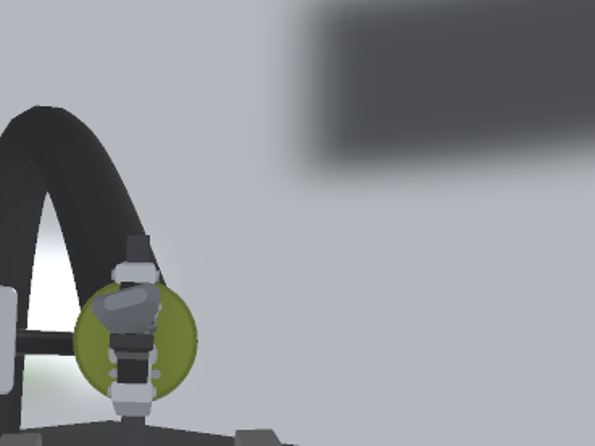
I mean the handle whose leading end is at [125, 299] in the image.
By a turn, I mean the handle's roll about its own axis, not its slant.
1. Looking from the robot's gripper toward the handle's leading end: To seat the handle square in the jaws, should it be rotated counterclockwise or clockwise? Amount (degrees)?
Counterclockwise, 16°
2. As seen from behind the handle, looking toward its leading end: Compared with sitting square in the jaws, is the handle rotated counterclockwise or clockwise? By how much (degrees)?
Clockwise, 16°
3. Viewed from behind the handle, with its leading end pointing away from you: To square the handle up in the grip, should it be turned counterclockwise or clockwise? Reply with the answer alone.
Counterclockwise
